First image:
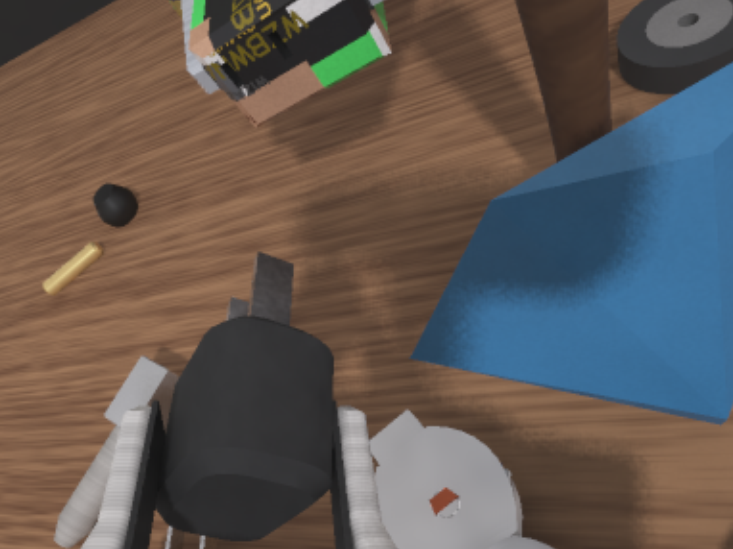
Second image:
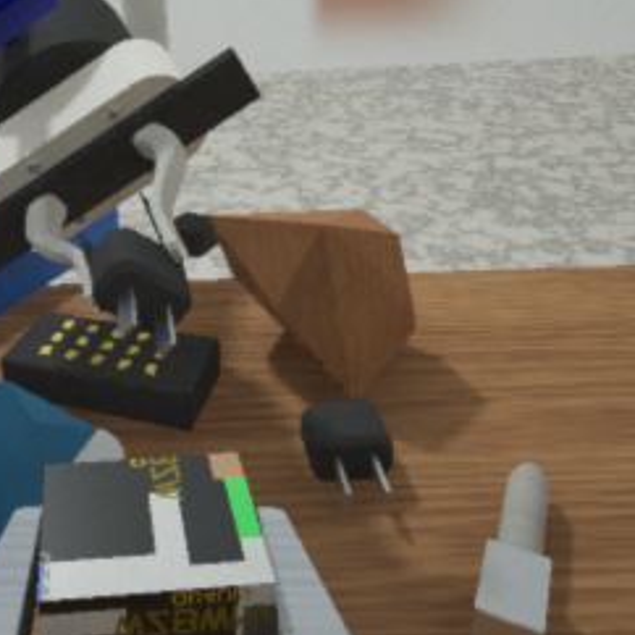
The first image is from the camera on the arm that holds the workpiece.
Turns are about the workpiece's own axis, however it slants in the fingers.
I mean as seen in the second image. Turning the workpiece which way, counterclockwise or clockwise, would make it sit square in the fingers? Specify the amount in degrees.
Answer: Clockwise, 23°
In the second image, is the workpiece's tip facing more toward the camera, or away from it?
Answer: Toward
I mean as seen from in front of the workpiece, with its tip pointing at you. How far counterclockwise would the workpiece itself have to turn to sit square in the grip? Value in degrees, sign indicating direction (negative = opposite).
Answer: -23
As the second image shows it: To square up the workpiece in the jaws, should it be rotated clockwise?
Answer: Yes
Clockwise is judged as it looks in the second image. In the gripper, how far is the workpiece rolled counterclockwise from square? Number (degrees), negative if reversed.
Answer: 23
